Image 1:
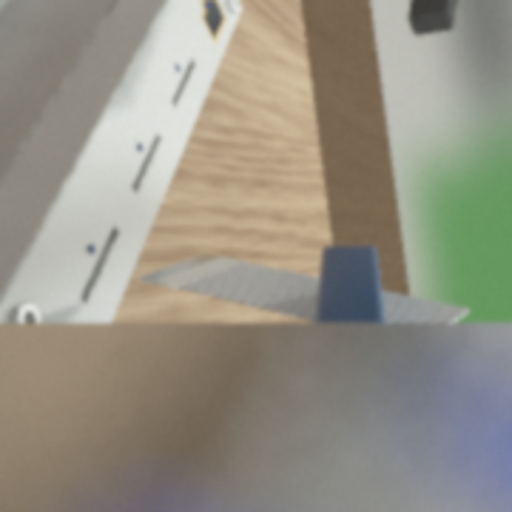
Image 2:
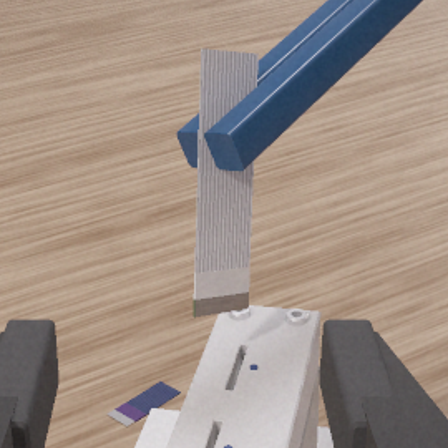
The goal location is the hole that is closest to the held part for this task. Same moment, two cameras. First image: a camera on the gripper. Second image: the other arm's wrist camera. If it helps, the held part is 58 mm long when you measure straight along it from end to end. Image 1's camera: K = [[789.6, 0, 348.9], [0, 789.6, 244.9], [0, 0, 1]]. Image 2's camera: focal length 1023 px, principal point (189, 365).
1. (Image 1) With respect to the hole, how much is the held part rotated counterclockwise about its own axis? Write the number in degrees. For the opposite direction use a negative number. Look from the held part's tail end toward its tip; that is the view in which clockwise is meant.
-32
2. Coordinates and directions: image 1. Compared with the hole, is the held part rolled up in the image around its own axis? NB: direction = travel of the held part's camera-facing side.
yes
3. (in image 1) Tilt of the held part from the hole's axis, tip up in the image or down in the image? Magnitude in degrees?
up, 15 degrees
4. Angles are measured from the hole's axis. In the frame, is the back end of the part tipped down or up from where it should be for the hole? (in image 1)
down
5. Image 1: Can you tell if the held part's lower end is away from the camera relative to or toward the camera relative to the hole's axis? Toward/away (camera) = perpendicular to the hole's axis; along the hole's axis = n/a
away
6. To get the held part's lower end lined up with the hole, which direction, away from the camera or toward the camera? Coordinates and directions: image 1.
toward
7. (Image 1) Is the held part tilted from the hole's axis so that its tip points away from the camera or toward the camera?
away
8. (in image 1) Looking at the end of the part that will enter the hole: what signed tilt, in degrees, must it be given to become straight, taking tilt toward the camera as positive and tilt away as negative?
15°
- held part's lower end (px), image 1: (174, 266)
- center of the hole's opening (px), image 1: (101, 263)
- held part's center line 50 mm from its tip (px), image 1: (402, 317)
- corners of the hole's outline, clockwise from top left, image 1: (114, 225), (119, 232), (86, 303), (81, 297)
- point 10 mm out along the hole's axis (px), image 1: (145, 256)
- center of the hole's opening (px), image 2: (237, 366)
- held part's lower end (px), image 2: (221, 312)
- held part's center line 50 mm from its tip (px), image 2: (229, 88)
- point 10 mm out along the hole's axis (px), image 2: (236, 330)
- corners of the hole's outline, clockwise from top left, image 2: (240, 344), (248, 344), (233, 389), (225, 389)
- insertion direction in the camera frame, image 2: [0.04, 0.82, 0.57]
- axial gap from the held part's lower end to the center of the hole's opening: 14.5 mm
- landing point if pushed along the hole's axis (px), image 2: (222, 364)
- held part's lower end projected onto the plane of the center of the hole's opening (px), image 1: (110, 275)
